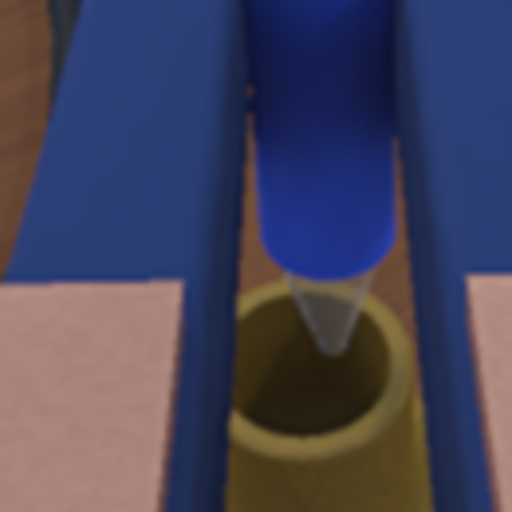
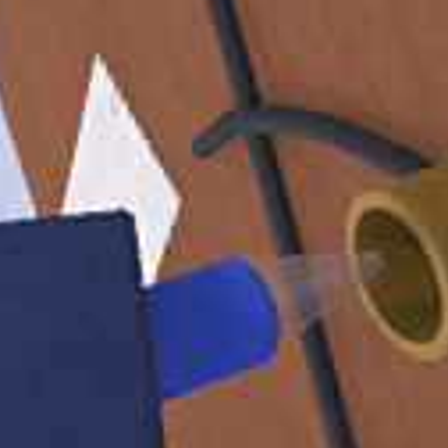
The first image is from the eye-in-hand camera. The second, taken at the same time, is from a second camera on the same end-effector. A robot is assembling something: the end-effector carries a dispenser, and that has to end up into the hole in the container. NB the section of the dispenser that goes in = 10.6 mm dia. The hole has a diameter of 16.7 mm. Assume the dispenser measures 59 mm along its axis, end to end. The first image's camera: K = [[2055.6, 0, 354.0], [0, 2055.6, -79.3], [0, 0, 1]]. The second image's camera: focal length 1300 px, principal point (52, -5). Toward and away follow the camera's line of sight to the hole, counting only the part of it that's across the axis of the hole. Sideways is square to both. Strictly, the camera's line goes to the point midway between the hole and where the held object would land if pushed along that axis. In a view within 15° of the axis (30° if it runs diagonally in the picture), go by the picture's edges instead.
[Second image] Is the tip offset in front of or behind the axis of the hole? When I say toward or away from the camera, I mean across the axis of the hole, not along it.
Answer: In front
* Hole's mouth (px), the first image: (304, 362)
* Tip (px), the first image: (332, 346)
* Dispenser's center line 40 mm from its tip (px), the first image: (321, 56)
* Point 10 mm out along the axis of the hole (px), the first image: (300, 299)
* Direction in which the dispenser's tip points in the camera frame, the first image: [0.02, 0.73, 0.68]
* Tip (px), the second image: (378, 260)
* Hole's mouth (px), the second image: (396, 275)
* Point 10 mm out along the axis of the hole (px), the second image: (325, 302)
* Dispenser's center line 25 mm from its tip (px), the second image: (193, 329)
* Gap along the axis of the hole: 2 mm
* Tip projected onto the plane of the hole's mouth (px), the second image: (394, 254)
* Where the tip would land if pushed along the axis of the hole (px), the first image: (333, 360)
